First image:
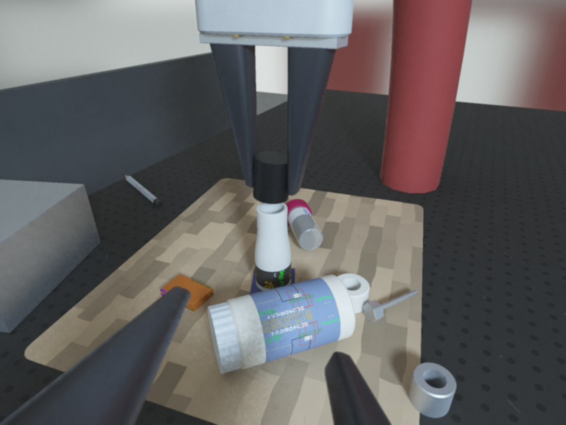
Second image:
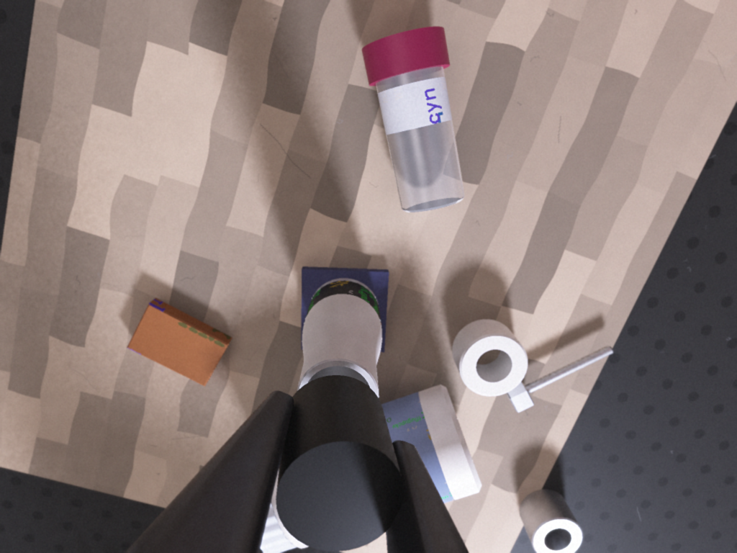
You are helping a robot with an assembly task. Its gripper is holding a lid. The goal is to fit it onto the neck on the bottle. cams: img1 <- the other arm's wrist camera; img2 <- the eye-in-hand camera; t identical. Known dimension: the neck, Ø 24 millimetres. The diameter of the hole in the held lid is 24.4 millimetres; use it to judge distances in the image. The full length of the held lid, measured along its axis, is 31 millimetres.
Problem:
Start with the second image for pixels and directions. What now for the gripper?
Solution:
Swing the lid's rear end 5.0° left, pivoting on its leading end. Shift the lid 1.4 mm toward the camera. Then slide it straight on.
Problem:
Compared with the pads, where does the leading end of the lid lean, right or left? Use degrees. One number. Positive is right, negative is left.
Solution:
-4.1
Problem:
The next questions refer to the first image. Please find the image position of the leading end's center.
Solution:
(270, 196)
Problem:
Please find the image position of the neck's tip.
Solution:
(271, 207)
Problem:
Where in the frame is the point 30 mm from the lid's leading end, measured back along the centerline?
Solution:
(273, 158)
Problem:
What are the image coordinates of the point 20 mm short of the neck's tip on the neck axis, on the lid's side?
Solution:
(271, 183)
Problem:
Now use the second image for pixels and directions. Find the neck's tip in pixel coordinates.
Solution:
(337, 396)
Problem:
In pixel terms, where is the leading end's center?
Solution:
(334, 420)
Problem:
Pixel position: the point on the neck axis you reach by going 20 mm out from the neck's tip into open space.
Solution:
(334, 436)
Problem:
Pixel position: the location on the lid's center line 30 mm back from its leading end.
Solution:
(340, 494)
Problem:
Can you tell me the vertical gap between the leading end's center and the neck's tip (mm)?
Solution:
10.2 mm
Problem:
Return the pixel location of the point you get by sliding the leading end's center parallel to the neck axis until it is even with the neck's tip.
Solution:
(335, 400)
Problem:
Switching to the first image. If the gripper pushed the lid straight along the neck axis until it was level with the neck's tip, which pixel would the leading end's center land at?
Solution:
(270, 208)
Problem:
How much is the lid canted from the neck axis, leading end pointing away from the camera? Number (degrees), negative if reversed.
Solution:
-1.1
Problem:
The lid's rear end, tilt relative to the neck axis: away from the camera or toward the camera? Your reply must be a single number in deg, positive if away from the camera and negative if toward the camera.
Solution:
1.1
